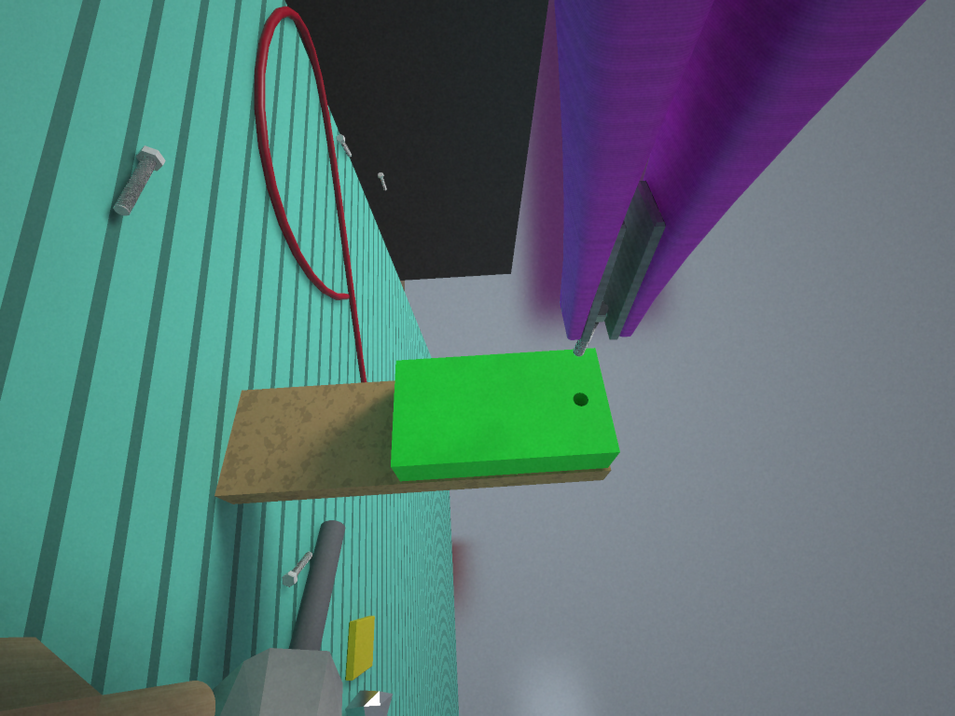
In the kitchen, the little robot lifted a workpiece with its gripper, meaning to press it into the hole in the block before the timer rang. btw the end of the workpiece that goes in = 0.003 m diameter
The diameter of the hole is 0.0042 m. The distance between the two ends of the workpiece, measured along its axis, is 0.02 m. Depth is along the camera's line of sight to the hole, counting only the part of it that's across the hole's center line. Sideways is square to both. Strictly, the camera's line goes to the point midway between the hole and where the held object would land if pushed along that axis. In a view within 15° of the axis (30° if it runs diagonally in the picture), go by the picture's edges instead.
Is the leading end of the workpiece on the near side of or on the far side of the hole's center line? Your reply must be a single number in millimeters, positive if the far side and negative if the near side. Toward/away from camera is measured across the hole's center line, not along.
6.9
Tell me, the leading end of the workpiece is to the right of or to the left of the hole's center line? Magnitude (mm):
left, 4.9 mm
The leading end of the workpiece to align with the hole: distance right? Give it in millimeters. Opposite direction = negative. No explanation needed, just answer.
4.9
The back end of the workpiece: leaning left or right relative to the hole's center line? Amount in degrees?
right, 4°
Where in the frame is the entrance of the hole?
[580, 399]
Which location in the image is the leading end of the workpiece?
[578, 352]
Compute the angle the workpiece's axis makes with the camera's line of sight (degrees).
33°
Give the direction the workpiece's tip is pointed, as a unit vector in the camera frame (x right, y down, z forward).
[-0.03, 0.49, 0.87]
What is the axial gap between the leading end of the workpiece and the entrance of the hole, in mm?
11.8 mm
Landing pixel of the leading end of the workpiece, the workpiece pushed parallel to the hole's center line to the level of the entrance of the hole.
[571, 373]
